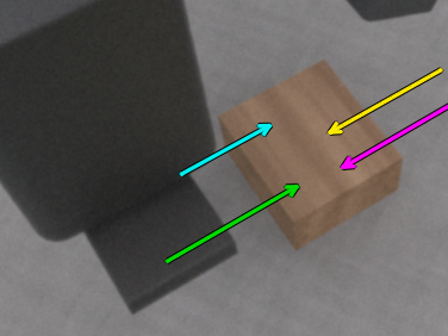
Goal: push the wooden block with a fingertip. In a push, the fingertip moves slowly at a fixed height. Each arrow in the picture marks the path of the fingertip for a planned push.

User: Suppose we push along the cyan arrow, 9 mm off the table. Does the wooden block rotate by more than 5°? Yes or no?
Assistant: Yes

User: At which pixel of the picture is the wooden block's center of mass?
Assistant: [310, 153]

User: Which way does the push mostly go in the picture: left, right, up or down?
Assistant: right

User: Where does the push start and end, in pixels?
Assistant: From [181, 173] to [269, 125]
